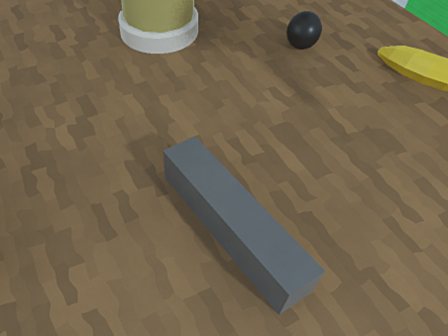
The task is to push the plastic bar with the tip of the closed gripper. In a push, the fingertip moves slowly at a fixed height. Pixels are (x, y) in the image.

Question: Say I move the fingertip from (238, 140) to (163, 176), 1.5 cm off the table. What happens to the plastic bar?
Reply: It slides, and turns counterclockwise by about 25° (seen from above).
